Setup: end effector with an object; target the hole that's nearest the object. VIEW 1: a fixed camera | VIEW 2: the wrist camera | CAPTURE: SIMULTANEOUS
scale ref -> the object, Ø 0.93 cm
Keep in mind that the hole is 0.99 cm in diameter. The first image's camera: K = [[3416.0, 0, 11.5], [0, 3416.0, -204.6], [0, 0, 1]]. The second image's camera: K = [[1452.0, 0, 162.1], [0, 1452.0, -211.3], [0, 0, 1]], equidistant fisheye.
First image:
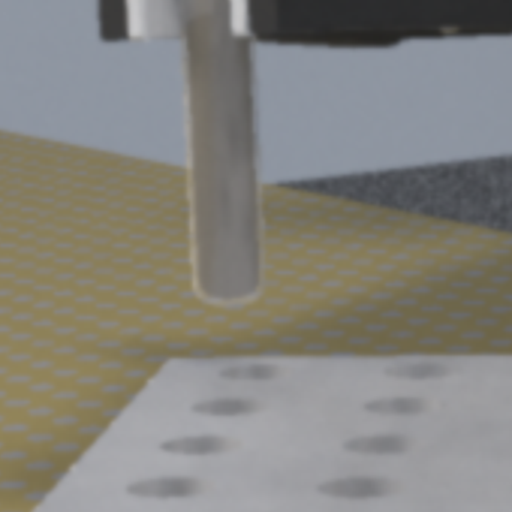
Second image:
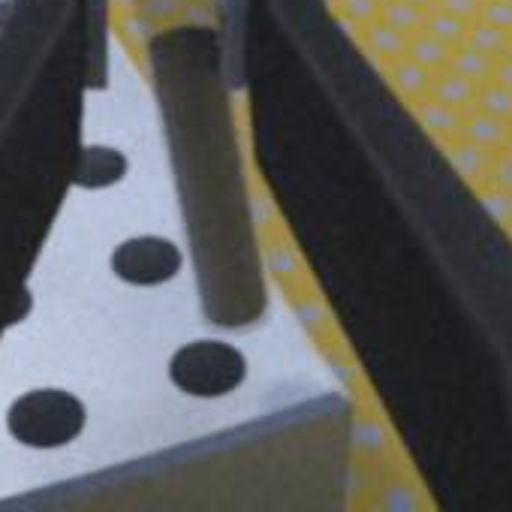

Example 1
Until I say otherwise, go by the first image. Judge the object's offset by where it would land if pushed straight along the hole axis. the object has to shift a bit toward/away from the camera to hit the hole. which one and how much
toward, 2.3 mm
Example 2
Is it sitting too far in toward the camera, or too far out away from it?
Too far out away from it
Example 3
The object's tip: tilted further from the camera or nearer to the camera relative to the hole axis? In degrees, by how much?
16 deg further
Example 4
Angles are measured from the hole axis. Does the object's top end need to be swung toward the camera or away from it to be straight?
The top end needs to be swung away from the camera.
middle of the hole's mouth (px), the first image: (257, 372)
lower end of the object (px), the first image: (229, 292)
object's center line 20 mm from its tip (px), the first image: (223, 149)
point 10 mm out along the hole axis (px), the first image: (253, 294)
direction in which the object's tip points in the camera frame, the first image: [0.06, 0.95, 0.30]
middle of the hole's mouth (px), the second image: (207, 367)
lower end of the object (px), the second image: (237, 316)
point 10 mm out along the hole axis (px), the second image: (206, 315)
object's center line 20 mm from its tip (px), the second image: (208, 174)
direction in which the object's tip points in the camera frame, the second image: [0.18, 0.96, 0.21]
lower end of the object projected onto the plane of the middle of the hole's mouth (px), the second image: (237, 369)
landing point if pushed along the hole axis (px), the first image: (233, 369)
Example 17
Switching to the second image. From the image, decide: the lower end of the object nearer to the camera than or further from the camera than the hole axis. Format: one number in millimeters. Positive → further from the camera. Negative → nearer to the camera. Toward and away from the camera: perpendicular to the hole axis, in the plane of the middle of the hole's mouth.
-0.4
